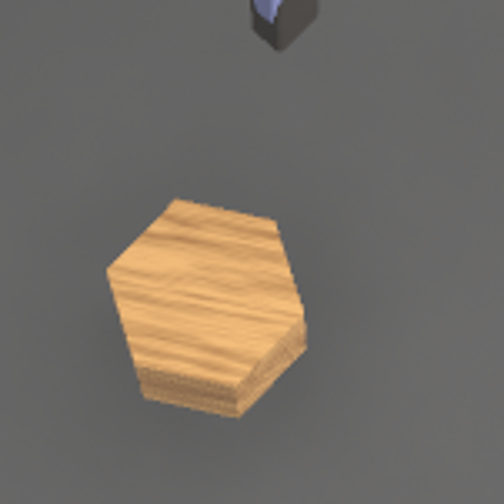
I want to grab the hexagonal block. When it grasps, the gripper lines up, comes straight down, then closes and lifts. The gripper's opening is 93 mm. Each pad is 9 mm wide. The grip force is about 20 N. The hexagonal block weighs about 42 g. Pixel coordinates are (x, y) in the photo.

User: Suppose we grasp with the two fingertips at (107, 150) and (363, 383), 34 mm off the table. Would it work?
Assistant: Yes.
